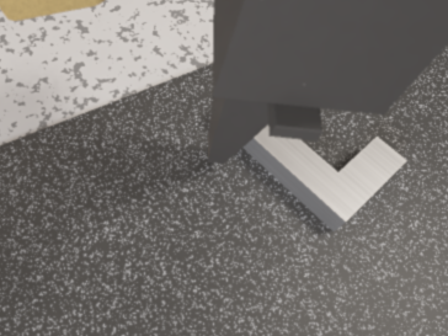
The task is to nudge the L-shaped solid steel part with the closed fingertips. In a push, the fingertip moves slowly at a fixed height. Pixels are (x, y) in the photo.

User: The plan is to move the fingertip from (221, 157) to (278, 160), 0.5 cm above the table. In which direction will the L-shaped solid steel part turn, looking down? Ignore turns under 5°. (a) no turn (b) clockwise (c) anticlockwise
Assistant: b
